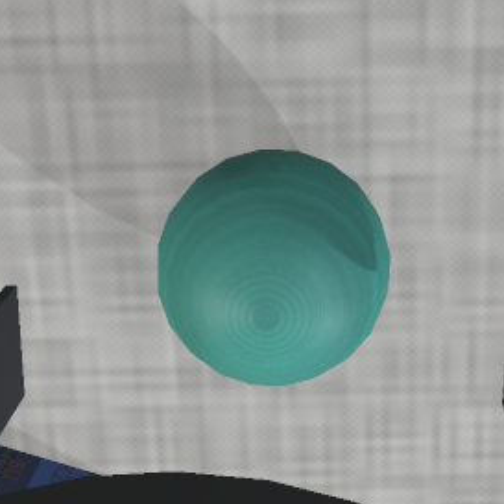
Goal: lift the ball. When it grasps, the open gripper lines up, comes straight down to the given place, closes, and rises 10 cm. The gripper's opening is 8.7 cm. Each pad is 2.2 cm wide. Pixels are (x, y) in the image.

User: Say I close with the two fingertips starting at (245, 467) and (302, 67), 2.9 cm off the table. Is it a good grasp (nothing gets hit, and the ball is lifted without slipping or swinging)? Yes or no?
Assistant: Yes
